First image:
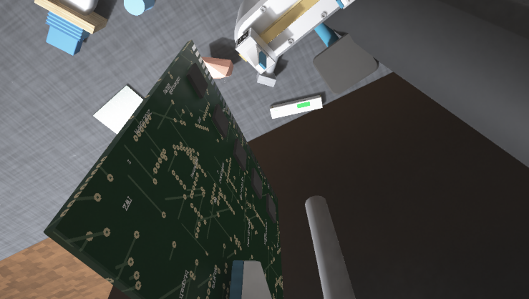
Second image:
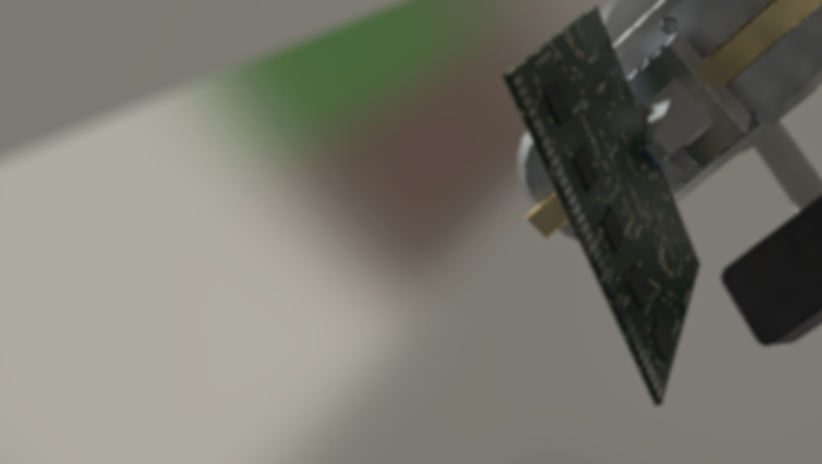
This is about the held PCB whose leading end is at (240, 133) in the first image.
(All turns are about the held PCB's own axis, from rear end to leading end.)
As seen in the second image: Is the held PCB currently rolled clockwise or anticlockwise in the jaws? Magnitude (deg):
Clockwise, 21.9°
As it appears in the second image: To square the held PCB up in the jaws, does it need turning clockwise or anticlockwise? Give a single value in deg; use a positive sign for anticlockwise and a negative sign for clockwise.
21.9
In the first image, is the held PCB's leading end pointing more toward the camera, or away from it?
Away
